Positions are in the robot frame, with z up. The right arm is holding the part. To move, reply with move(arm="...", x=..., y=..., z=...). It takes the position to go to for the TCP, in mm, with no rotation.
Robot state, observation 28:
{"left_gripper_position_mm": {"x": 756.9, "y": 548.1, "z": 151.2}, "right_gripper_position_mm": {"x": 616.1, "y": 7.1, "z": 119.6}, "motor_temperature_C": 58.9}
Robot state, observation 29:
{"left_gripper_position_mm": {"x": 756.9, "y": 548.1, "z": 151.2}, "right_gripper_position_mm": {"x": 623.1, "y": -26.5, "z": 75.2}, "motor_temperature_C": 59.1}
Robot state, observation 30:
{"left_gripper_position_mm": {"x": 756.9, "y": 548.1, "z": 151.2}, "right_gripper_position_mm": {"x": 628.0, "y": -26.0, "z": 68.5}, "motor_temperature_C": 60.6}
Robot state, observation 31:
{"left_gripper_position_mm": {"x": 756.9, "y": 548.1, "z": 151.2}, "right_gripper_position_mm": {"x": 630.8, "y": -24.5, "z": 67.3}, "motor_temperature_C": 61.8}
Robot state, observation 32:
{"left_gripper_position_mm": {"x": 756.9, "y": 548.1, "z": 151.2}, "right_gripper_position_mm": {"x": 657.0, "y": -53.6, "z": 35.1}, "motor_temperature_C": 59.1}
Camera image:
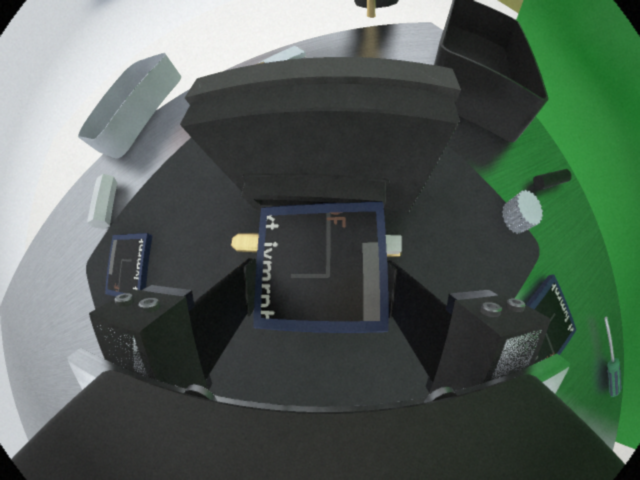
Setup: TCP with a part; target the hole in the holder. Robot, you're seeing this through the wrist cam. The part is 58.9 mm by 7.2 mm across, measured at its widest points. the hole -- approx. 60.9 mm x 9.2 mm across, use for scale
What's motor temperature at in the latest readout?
59.1 C
